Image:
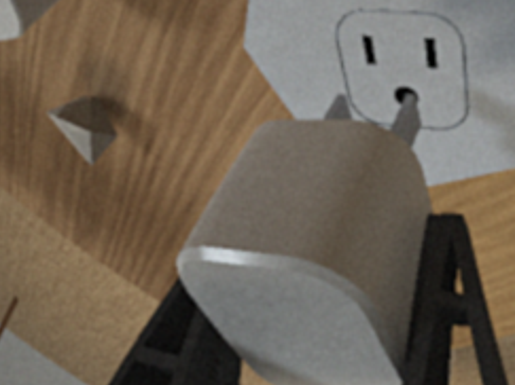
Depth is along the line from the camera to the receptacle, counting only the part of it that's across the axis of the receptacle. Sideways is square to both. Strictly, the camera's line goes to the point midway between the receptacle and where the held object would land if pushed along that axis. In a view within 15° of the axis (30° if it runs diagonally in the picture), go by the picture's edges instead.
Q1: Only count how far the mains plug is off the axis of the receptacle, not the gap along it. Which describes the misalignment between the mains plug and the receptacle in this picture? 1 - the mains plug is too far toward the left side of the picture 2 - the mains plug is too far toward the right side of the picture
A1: 2
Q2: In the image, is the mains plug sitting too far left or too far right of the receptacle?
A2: Right
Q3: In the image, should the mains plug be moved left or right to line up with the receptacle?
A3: Left
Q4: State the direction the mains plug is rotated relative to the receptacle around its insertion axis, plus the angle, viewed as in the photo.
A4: counterclockwise, 4°
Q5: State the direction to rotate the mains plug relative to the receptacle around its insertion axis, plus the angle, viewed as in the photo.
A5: clockwise, 4°
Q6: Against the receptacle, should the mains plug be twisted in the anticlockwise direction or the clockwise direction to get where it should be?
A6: clockwise
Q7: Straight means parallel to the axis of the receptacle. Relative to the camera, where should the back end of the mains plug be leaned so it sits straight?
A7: Away from the camera
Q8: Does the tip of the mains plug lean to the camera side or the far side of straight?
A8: It leans to the far side, by 2°.
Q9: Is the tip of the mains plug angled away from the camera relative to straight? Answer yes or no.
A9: yes
